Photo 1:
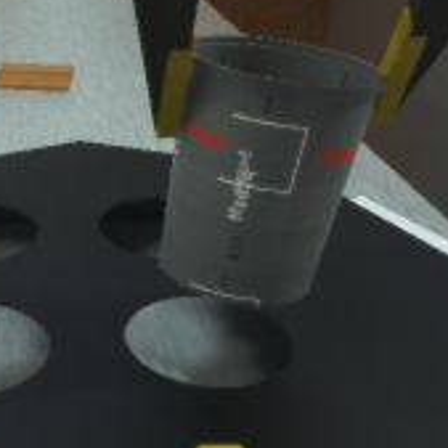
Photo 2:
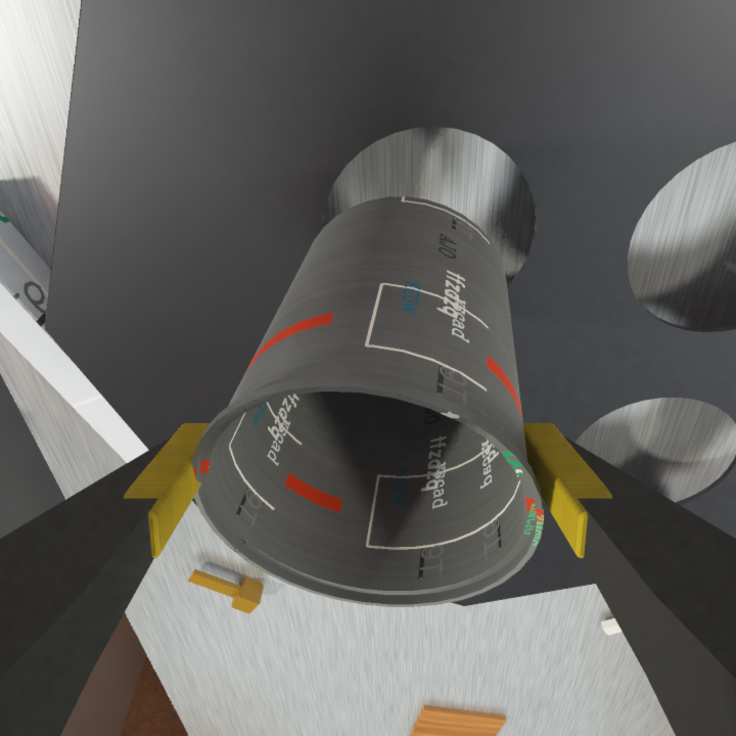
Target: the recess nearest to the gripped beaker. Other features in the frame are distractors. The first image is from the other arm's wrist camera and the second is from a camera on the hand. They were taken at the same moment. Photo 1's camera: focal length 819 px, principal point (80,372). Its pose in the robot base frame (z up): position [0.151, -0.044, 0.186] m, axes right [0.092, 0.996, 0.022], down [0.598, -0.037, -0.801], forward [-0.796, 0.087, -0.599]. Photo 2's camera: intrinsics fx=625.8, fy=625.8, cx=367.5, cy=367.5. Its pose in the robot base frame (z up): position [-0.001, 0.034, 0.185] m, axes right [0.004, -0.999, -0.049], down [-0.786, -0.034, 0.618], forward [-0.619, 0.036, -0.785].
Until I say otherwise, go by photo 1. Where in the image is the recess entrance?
(208,335)
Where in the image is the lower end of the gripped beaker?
(233,269)
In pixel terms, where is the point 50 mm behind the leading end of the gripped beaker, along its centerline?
(269,120)
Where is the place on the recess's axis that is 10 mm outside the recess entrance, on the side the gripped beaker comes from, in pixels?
(211,311)
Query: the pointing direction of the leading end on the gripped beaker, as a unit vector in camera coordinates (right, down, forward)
[-0.11, 0.83, 0.55]
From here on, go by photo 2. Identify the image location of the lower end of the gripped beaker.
(403,291)
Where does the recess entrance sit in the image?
(428,235)
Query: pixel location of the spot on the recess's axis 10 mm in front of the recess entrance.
(429,252)
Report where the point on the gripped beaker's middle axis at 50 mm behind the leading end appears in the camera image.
(375,438)
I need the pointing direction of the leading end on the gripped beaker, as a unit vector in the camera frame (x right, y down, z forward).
[0.15, -0.65, 0.75]
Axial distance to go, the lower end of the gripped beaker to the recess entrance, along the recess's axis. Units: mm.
24.0 mm
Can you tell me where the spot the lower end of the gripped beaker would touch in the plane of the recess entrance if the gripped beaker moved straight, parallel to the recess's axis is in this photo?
(403,246)
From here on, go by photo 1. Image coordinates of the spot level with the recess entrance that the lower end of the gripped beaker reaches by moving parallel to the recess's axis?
(224,329)
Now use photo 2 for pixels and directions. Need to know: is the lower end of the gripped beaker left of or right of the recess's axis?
left
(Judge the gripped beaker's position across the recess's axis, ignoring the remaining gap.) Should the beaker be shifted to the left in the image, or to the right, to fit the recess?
It should be shifted to the right.
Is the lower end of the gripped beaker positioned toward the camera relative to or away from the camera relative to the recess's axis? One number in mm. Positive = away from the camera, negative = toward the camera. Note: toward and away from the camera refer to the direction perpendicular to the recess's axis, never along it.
+3.0
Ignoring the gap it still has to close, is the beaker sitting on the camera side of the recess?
No
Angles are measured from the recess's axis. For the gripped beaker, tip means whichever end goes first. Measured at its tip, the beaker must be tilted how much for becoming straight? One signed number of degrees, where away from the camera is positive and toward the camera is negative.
+2°
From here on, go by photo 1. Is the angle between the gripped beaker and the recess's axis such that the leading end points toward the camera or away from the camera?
toward
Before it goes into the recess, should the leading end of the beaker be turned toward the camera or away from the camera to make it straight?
away
